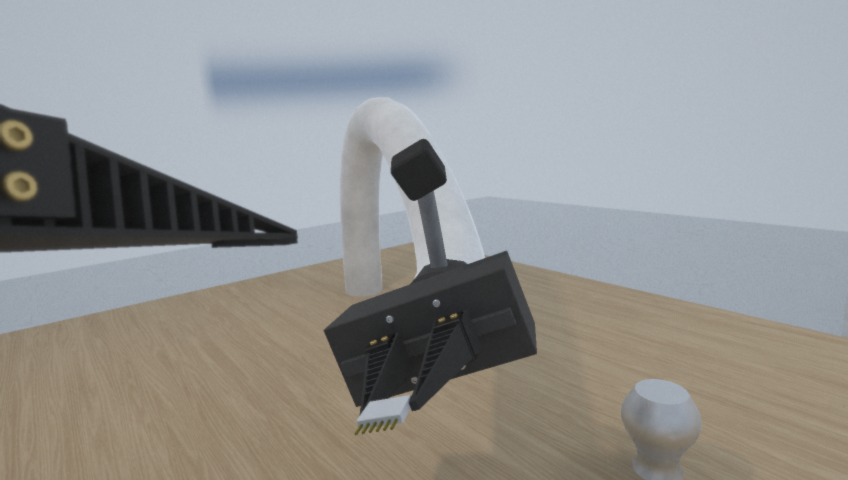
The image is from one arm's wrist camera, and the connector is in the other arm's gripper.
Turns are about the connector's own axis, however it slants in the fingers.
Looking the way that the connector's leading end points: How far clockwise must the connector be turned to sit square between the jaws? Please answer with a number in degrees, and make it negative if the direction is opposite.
6
